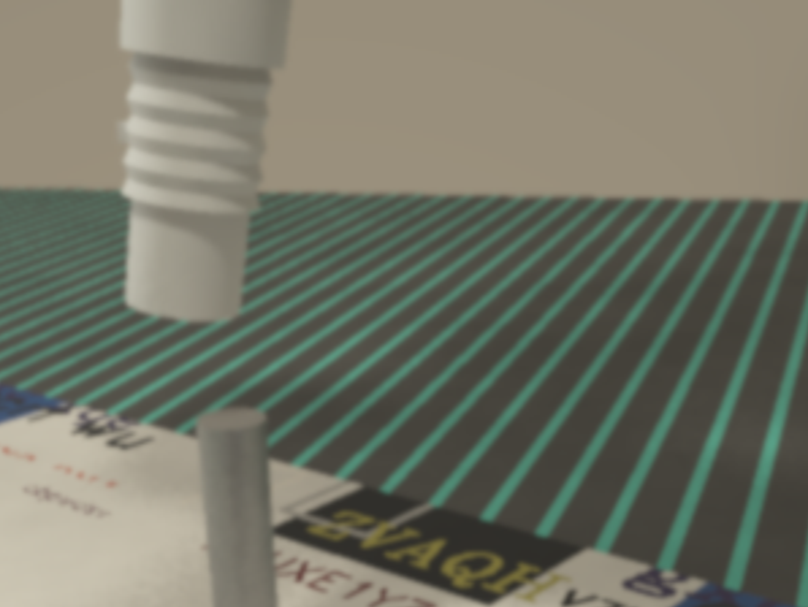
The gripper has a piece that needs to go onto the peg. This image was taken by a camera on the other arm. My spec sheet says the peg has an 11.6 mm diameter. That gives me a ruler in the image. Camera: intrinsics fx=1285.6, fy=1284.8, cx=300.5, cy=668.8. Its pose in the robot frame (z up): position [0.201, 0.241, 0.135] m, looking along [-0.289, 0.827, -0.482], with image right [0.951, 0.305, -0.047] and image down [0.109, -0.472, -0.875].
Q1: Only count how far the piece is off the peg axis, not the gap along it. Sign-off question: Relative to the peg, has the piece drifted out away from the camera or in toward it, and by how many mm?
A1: Out away from the camera, 5.1 mm
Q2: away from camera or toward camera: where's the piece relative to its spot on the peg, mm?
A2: away from camera, 5.1 mm
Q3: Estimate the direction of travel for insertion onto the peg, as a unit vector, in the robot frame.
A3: [0.00, 0.00, -1.00]
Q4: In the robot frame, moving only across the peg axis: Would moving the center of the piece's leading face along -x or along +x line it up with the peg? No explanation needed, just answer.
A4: +x
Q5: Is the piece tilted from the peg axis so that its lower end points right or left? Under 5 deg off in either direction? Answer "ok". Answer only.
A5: left
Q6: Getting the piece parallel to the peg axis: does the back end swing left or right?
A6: left
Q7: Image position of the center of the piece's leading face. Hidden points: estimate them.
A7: x=182, y=307
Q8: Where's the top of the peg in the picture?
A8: x=231, y=418
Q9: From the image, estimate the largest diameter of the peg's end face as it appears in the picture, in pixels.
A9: 70 px
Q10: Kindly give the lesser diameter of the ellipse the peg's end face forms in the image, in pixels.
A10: 22 px
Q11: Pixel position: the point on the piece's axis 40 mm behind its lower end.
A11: x=204, y=33
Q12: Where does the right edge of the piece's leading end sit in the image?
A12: x=239, y=313
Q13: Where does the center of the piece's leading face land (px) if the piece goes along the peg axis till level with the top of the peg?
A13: x=192, y=412
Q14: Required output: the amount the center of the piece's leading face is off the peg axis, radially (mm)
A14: 8.1 mm
